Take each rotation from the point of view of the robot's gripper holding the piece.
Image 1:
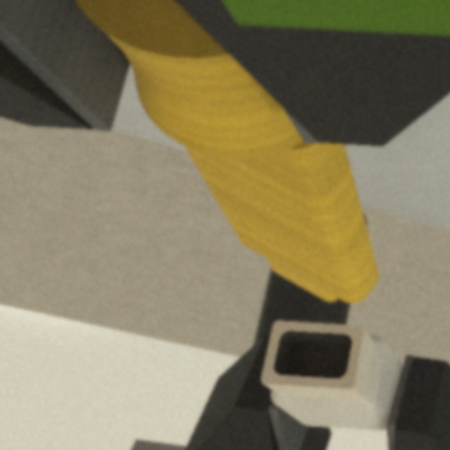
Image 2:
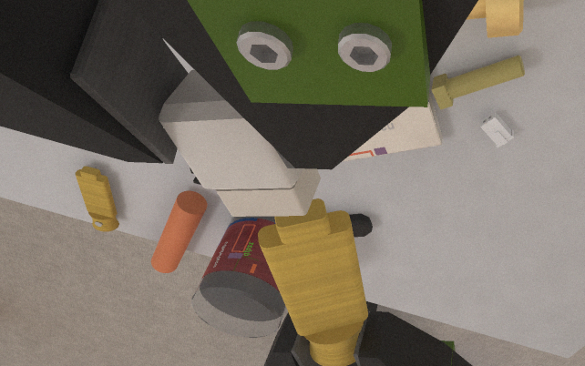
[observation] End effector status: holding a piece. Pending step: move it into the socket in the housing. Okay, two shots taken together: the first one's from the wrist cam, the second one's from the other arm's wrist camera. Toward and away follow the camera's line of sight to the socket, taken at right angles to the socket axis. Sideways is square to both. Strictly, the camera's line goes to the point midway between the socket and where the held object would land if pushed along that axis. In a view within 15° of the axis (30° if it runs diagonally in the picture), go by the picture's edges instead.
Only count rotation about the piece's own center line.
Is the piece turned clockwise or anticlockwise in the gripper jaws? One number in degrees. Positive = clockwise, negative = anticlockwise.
24
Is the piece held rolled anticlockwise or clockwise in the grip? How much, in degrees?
24° clockwise
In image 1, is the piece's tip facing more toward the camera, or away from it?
Away
